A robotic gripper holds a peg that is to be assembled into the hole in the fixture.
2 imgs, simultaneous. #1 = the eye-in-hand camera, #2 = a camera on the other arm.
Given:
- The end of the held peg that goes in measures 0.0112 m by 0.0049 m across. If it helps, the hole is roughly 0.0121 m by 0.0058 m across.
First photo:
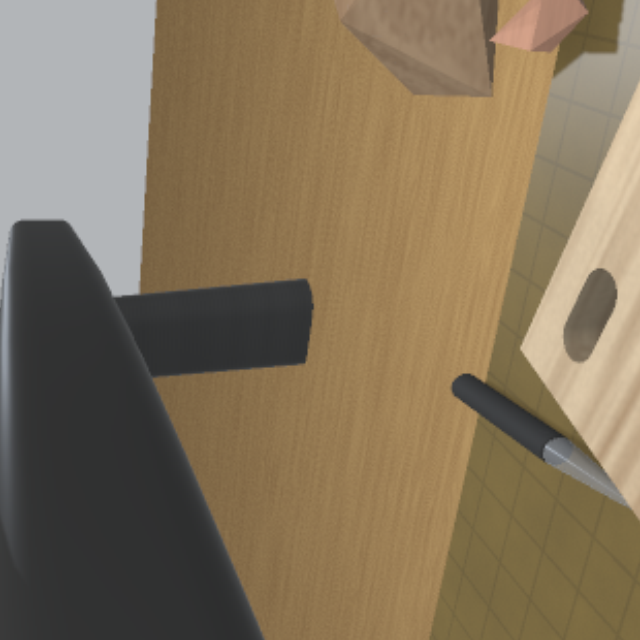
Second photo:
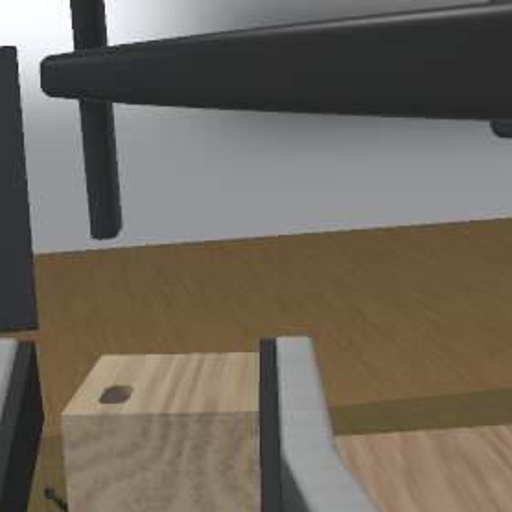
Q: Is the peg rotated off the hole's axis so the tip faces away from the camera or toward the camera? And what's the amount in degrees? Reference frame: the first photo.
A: 4° toward

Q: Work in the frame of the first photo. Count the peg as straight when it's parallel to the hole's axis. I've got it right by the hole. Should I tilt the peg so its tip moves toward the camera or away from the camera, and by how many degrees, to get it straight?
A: Tip away from the camera, 4°

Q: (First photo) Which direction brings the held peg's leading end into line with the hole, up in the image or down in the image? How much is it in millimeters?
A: 0.1 mm up

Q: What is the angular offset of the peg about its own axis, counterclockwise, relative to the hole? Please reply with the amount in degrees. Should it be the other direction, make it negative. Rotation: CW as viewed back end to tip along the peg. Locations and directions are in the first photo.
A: 0

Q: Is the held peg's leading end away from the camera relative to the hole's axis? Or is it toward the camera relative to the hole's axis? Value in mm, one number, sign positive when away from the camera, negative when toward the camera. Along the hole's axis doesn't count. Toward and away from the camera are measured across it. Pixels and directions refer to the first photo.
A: -0.2

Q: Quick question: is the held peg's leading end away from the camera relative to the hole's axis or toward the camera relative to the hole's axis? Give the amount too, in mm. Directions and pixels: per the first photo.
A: 0.2 mm toward

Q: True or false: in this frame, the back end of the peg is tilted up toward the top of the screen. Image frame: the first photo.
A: False
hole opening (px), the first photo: (588, 316)
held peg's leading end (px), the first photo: (303, 322)
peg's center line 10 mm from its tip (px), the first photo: (214, 330)
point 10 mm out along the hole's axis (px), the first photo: (500, 317)
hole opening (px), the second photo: (116, 394)
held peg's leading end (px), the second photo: (107, 231)
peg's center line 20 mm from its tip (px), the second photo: (98, 127)
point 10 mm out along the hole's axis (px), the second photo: (113, 344)
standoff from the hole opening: 32.2 mm
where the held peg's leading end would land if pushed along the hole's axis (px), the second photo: (117, 394)
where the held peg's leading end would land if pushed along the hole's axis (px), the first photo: (590, 317)

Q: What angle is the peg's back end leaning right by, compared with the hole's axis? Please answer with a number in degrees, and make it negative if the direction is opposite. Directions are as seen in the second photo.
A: -1

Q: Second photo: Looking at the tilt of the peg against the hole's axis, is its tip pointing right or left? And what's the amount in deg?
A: 1° right
